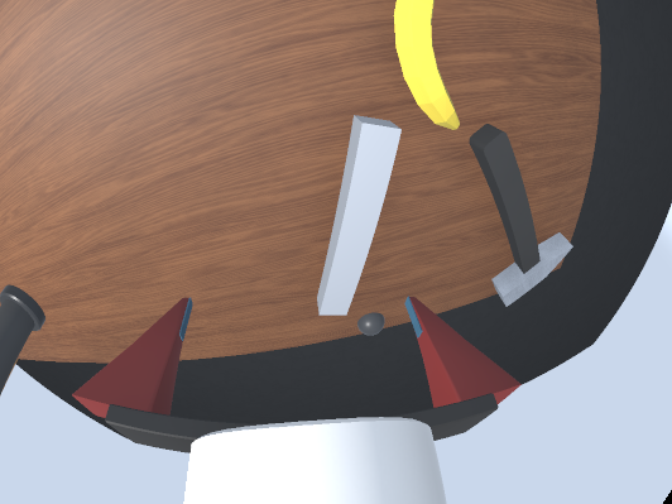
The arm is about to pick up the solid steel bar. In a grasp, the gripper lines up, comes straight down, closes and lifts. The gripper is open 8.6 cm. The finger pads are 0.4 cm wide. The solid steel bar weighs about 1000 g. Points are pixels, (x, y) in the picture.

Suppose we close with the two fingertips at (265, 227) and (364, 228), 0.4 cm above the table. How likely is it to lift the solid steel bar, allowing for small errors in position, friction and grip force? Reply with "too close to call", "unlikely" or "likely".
too close to call
